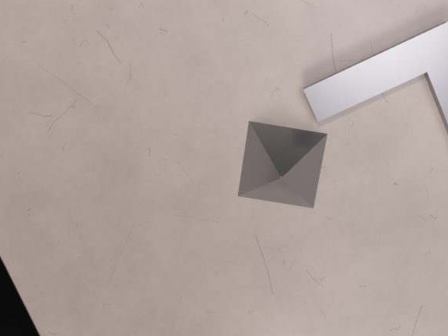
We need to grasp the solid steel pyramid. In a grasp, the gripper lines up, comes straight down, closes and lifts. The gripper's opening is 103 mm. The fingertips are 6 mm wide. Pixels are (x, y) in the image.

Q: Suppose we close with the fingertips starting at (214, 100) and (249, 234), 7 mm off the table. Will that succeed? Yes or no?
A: No
